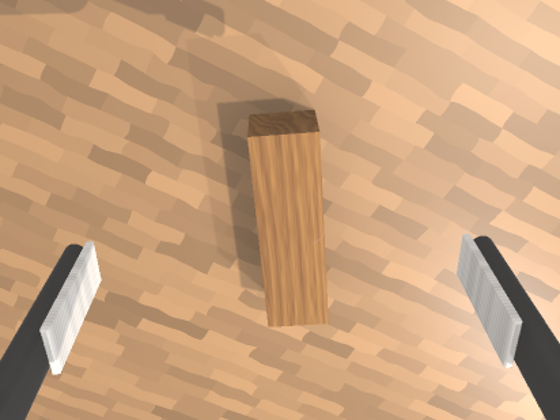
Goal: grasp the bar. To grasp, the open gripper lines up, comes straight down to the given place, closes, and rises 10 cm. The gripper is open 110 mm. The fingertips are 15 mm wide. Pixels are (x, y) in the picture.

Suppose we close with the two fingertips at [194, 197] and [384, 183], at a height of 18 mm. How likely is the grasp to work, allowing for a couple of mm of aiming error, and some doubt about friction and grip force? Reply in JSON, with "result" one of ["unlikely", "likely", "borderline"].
{"result": "likely"}
